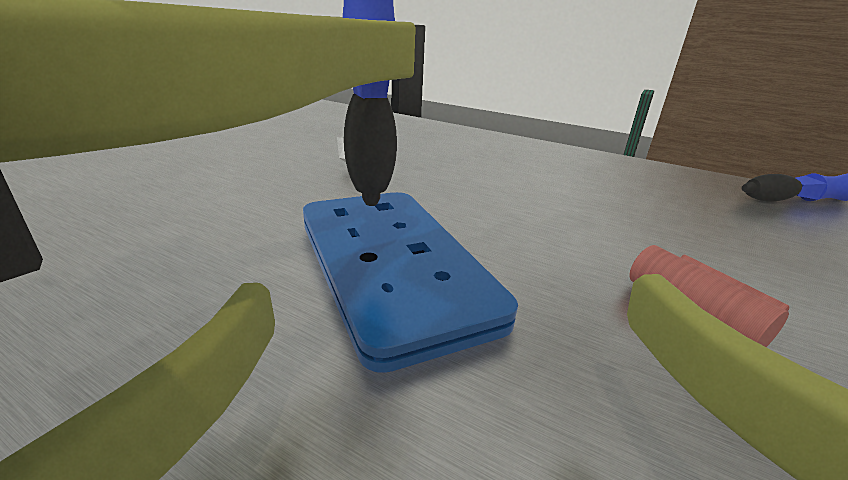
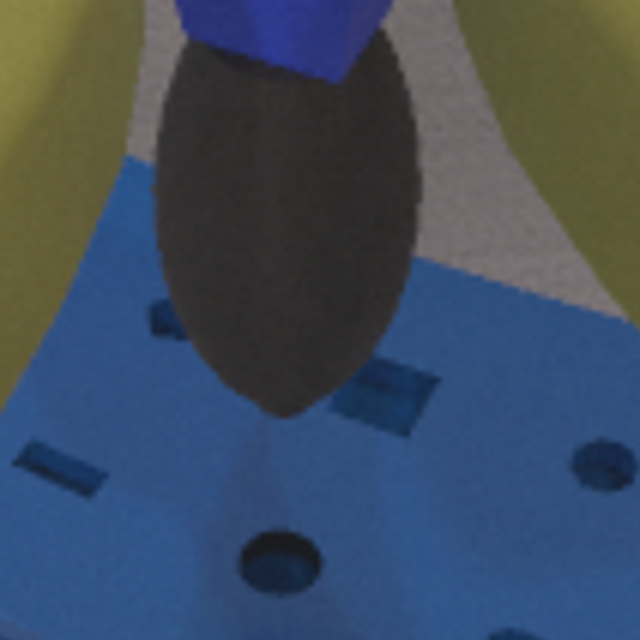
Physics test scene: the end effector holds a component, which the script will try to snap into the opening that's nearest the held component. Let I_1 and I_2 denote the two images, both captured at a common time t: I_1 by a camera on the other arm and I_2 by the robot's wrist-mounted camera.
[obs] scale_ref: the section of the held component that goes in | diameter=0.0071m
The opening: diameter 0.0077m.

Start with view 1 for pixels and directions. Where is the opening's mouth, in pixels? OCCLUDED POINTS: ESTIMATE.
(368, 257)
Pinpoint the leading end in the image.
(371, 203)
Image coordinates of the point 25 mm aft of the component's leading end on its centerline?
(370, 141)
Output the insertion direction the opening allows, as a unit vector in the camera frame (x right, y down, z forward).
[-0.06, 0.87, 0.48]
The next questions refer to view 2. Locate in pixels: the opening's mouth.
(280, 562)
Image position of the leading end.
(284, 396)
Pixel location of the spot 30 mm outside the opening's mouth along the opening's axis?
(288, 372)
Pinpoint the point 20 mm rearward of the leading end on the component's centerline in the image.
(286, 236)
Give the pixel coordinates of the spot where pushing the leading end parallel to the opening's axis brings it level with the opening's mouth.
(278, 544)
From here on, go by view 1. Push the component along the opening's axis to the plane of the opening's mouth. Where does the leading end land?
(372, 255)
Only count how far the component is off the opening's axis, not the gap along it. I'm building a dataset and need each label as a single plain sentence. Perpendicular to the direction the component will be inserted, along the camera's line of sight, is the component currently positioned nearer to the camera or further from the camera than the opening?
It is positioned further from the camera.
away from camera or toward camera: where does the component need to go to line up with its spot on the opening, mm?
toward camera, 1.6 mm
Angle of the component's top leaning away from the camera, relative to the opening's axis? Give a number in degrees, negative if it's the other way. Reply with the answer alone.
+1
